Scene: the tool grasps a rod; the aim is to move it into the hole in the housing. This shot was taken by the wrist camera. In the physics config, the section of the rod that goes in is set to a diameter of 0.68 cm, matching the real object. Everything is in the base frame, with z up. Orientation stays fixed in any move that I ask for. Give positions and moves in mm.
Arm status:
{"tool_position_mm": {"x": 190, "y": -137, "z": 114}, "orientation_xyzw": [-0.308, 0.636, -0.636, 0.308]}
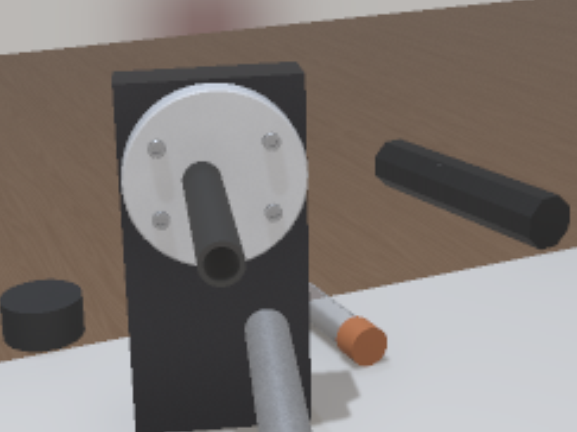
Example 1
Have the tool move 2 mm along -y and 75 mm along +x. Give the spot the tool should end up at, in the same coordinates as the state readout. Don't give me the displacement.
{"x": 265, "y": -139, "z": 114}
